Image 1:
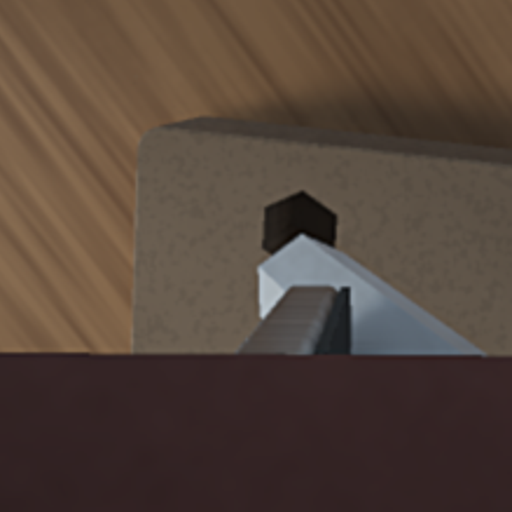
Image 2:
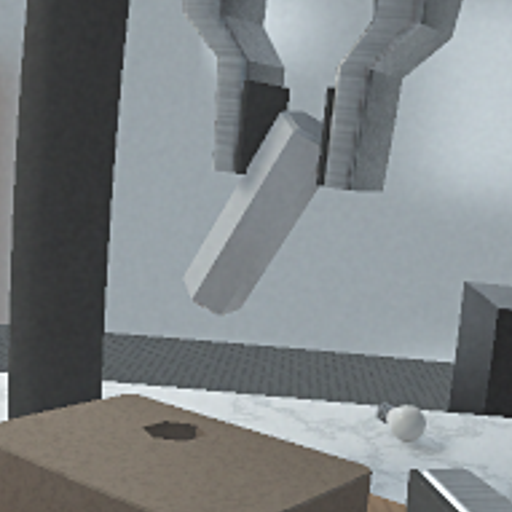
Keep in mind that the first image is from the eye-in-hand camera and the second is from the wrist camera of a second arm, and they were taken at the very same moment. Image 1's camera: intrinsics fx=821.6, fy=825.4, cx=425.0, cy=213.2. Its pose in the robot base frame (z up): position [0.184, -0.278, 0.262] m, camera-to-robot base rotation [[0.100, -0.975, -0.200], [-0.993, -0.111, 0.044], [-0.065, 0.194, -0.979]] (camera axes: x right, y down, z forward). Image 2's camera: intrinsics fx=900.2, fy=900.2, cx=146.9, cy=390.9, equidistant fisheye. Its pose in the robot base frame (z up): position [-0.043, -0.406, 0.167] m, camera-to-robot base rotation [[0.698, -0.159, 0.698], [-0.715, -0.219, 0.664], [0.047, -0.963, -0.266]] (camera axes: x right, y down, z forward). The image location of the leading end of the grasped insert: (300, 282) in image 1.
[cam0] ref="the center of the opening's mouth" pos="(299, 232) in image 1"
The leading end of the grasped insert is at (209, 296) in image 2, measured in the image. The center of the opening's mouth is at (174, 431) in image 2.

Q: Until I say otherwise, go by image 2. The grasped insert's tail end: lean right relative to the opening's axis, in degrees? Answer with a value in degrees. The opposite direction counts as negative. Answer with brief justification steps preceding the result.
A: Leading end at (209, 296)
50 mm back along its center line: (301, 147)
If it were straight, that would be at (220, 111)
The difference has a component of 79.0 px right
At about 3.93 px/mm, that's 79.0 / 3.93 = 20.1 mm
Its tail end leans asin(20.1 / 50) = 24° that way, so its leading end points left
Final answer: 24
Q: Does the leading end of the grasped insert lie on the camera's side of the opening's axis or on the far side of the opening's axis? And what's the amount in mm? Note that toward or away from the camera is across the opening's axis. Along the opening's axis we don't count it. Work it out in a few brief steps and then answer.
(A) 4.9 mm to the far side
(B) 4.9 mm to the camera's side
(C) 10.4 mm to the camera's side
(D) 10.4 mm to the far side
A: Image 2: leading end at (209, 296), opening at (174, 431)
Image 1: leading end at (300, 282), opening at (299, 232)
Let g be the gap along the axis, d the offset away from image 2's camera, and s the offset to the right in image 2
s ≈ 7.4 mm
In image 2 it looks 36.8 mm out along the axis: 0.95 g + 0.31 d = 36.8
In image 1 it looks 6.1 mm across the axis (right is positive): -0.98 d + 0.18 s = 6.1
Solving: g = 40.3 mm, d = -4.9 mm
Final answer: B
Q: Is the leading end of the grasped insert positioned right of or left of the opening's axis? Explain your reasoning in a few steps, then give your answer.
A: Leading end at (209, 296), opening at (174, 431)
Gap along the axis ≈ 40.2 mm
Pushed straight in, it lands at (200, 438)
Its miss has a component of 26.1 px right
Scale that way ≈ 3.52 px/mm
Offset = 26.1 / 3.52 = 7.4 mm
Final answer: right
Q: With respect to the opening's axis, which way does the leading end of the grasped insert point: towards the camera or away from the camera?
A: away
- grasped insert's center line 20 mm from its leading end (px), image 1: (348, 324)
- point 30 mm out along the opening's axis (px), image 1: (264, 267)
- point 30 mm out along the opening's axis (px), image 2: (180, 328)
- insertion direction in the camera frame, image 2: [-0.05, 0.96, 0.27]
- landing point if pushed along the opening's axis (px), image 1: (339, 231)
